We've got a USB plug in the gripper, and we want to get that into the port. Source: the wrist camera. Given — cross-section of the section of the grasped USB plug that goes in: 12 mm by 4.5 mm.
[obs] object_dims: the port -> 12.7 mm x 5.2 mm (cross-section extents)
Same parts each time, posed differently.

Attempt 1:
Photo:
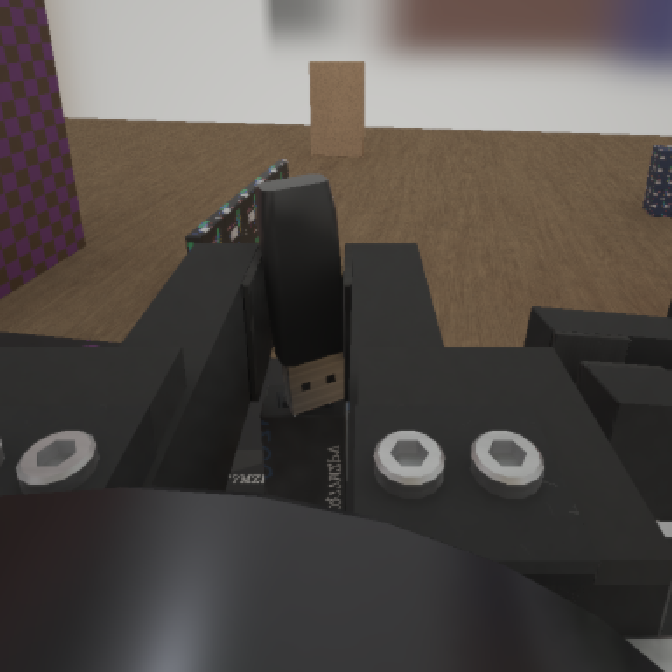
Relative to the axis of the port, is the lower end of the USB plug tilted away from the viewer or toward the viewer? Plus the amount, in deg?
toward, 2°
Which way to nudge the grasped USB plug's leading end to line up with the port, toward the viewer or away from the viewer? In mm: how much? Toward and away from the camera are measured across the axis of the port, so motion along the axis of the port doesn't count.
away, 3 mm
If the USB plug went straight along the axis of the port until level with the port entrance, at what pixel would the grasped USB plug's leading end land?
(317, 408)
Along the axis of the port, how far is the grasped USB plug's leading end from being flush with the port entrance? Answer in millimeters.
2 mm

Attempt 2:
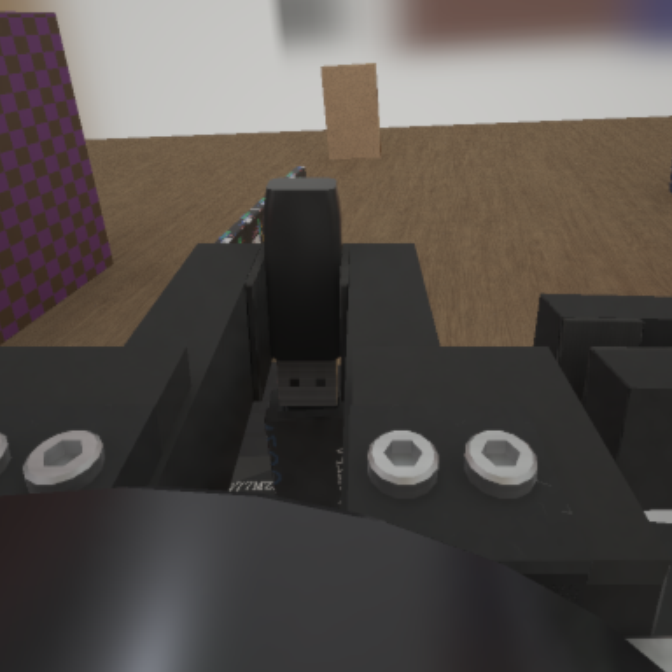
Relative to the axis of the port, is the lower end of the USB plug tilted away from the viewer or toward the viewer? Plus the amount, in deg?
away, 1°
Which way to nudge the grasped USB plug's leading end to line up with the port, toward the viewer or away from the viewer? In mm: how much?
0 mm
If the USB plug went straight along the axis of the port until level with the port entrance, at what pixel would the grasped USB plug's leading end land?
(309, 401)
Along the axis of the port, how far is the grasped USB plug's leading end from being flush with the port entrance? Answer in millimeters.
1 mm

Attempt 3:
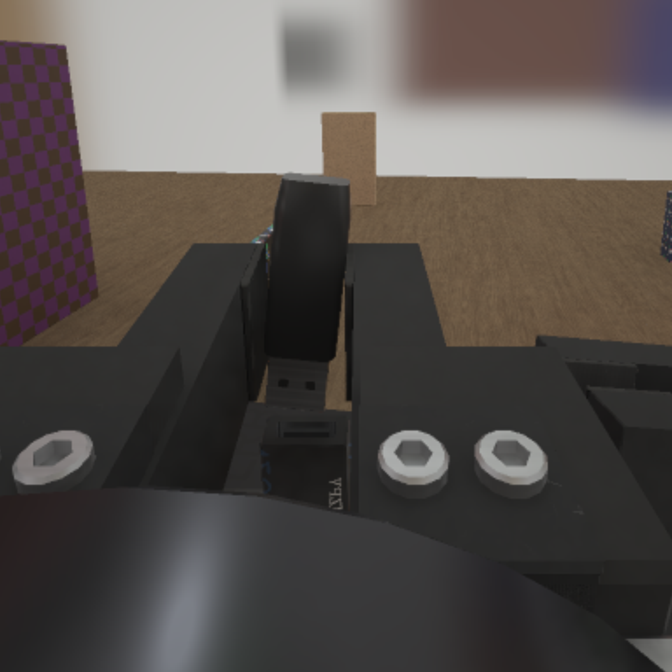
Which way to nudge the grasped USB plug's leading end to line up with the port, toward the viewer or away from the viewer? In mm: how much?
away, 1 mm
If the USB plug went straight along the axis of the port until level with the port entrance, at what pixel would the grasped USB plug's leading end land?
(297, 433)
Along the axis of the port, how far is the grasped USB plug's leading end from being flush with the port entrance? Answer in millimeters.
7 mm
